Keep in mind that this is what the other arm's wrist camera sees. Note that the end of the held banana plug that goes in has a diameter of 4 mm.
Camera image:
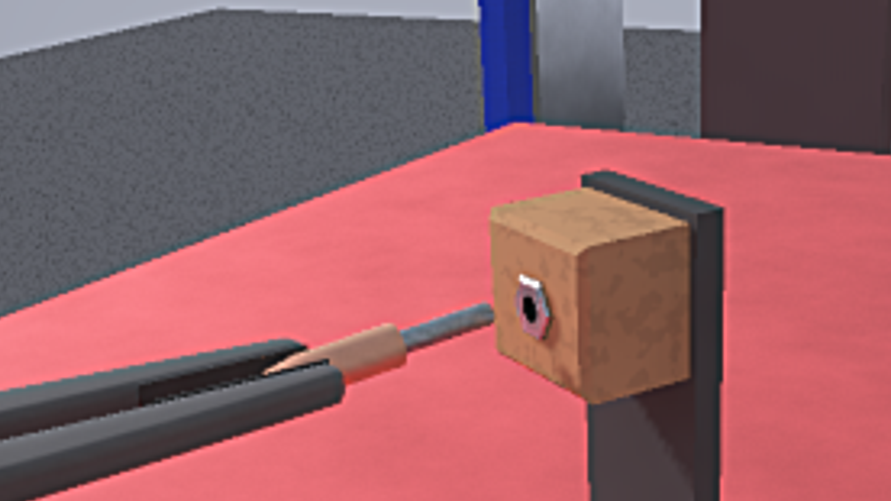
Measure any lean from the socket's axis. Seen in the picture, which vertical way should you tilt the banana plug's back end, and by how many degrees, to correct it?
Up, 5°
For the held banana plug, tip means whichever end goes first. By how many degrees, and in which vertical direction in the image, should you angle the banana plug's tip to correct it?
5° down
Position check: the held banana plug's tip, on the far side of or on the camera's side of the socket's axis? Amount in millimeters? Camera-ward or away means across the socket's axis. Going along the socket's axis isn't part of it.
6 mm to the far side
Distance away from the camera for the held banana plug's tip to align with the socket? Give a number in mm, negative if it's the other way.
-6
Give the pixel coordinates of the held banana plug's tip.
x=490, y=312
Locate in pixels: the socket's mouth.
x=529, y=309
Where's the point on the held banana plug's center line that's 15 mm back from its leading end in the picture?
x=412, y=339
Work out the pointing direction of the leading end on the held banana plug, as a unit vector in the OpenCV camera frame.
[0.86, -0.34, 0.38]
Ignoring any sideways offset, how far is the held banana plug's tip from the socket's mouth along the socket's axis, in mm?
4 mm
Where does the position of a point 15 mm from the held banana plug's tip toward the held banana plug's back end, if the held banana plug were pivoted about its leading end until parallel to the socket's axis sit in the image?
x=410, y=331
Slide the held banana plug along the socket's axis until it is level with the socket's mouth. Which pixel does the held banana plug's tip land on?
x=512, y=307
